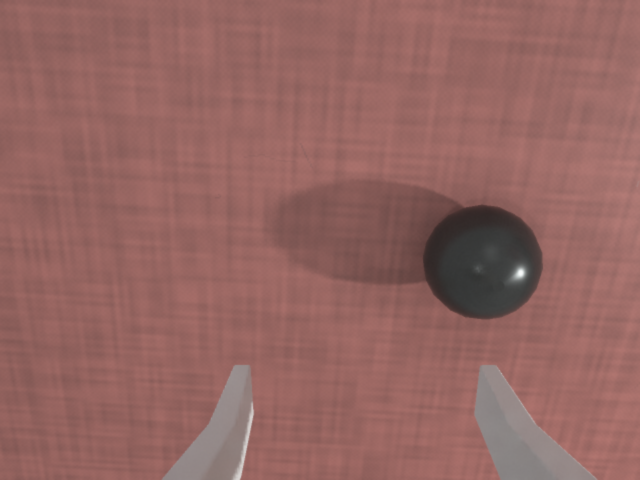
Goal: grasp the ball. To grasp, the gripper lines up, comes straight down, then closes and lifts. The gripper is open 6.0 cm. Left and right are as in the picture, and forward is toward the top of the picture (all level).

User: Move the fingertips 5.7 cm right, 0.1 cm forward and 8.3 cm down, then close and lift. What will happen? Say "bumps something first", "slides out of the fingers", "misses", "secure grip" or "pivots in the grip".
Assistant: secure grip
